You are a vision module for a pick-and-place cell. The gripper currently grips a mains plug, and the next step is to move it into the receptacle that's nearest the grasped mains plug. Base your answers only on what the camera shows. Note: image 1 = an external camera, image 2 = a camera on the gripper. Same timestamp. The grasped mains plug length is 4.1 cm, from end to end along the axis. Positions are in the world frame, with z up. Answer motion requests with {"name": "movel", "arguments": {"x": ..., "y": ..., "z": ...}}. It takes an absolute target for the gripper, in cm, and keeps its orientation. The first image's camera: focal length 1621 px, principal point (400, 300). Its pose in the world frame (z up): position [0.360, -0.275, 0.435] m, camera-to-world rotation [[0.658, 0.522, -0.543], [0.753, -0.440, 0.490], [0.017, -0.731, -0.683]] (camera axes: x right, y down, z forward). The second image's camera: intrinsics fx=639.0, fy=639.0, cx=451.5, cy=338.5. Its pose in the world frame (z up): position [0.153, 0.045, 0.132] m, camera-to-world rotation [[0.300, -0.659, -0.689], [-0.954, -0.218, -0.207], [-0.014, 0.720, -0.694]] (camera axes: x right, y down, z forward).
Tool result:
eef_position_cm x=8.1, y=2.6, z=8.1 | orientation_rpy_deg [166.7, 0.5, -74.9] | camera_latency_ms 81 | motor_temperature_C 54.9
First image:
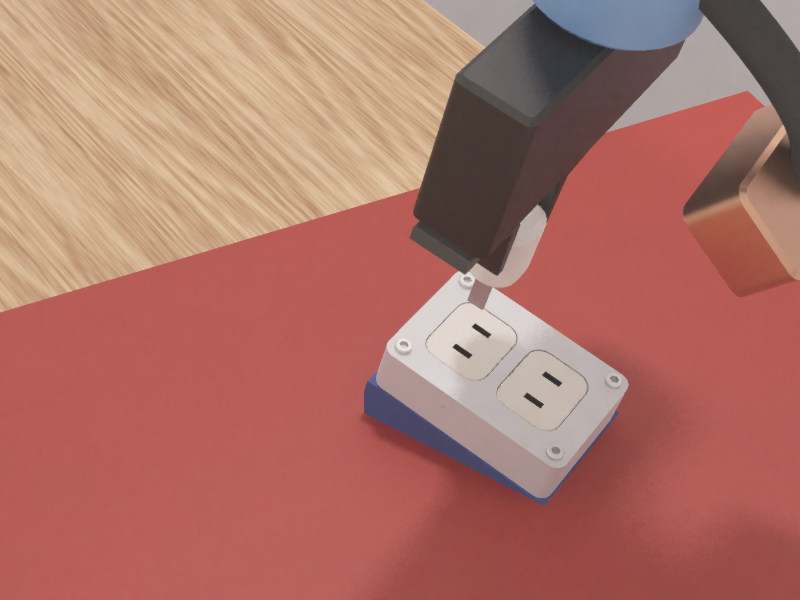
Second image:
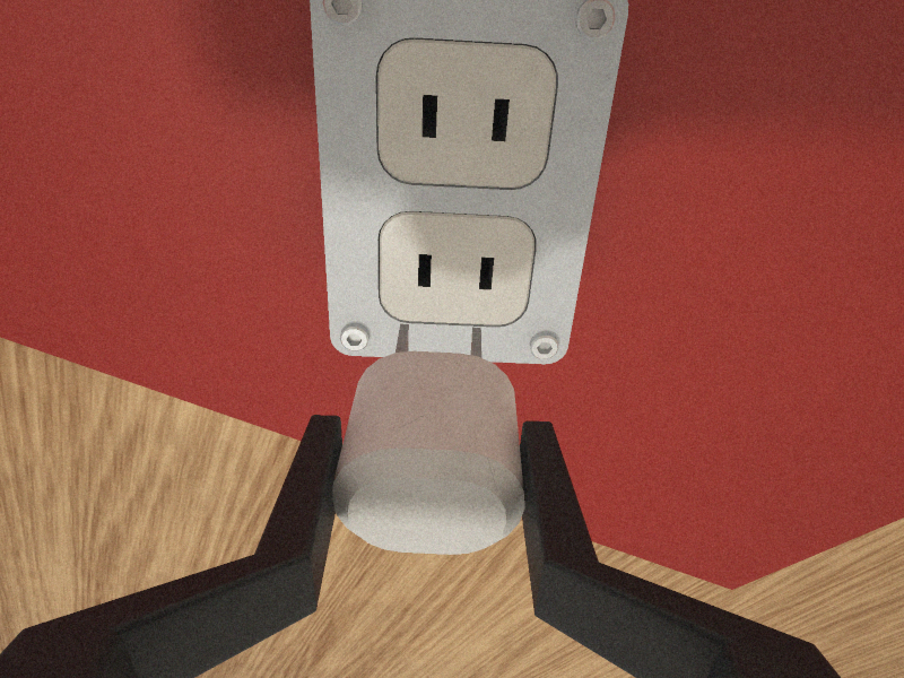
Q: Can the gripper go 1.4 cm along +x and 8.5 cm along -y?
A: {"name": "movel", "arguments": {"x": 9.5, "y": -5.9, "z": 8.1}}
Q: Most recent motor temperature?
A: 54.9 C
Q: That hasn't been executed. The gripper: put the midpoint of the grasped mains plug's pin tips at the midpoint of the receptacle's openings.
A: {"name": "movel", "arguments": {"x": 7.9, "y": 2.3, "z": 5.9}}
